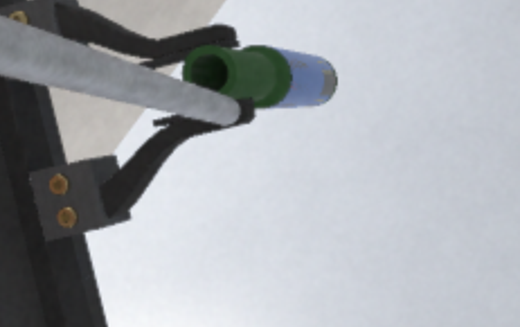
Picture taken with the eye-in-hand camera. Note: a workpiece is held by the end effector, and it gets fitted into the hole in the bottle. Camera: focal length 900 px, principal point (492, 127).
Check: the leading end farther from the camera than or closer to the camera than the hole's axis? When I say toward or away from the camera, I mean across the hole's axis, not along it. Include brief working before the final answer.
Leading end at (225, 110), hole at (209, 73)
Gap along the axis ≈ 0.5 mm
Pushed straight in, it lands at (226, 110)
Its miss has a component of 17.0 px closer to the camera
Scale that way ≈ 4.49 px/mm
Offset = 17.0 / 4.49 = 3.8 mm
Answer: closer

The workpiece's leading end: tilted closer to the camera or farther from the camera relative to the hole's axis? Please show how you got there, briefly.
If it were straight, the workpiece would be seen about 19° from end-on
It's seen about 14° from end-on
Its rear end leans 19 - 14 = 5° closer to the camera, so its leading end points farther from the camera
Answer: farther

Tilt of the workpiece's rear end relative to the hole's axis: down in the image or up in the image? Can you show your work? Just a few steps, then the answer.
Leading end at (225, 110)
50 mm back along its center line: (151, 89)
If it were straight, that would be at (124, 115)
The difference has a component of 26.6 px up in the image
At about 6.1 px/mm, that's 26.6 / 6.1 = 4.4 mm
Its rear end leans asin(4.4 / 50) = 5° that way, so its leading end points down in the image
Answer: up

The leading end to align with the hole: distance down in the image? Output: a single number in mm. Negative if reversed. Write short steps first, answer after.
Leading end at (225, 110), hole at (209, 73)
Gap along the axis ≈ 0.5 mm
Pushed straight in, it lands at (226, 110)
Its miss has a component of 37.1 px down in the image
Scale that way ≈ 4.55 px/mm
Offset = 37.1 / 4.55 = 8.2 mm
Answer: -8.2
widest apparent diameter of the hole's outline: 39 px
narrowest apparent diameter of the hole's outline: 38 px
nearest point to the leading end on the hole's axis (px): (208, 73)
